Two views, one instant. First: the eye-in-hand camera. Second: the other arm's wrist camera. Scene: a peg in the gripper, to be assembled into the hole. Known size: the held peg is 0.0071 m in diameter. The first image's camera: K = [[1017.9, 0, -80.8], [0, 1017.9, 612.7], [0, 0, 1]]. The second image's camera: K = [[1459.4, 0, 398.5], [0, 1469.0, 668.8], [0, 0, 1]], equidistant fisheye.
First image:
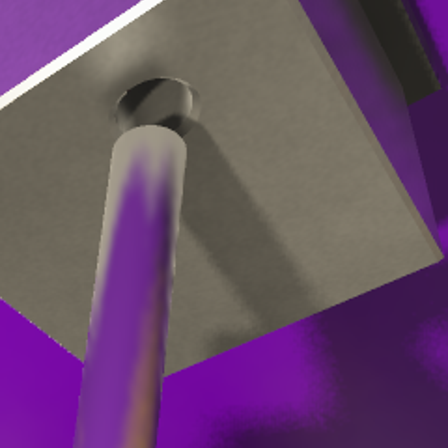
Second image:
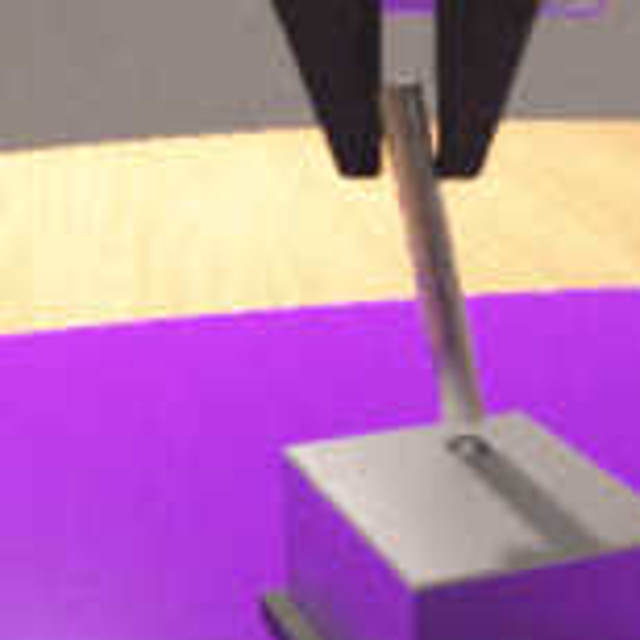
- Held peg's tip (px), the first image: [149, 153]
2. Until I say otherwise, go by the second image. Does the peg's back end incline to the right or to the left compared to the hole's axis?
Left
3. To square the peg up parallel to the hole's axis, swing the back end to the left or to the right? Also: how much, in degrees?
Right, 11 deg
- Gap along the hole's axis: 4 mm
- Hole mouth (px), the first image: [154, 115]
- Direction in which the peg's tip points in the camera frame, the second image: [0.20, 0.87, 0.45]
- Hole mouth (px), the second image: [470, 444]
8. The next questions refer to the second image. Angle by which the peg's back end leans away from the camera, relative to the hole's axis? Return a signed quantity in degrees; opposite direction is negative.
2
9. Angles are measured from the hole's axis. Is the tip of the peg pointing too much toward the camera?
Yes
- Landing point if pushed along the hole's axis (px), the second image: [464, 445]
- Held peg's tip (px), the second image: [464, 420]
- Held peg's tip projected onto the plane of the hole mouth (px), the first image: [144, 119]
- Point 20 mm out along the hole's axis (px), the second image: [471, 325]
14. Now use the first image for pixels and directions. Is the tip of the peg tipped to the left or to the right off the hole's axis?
Right
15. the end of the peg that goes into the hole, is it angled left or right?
right
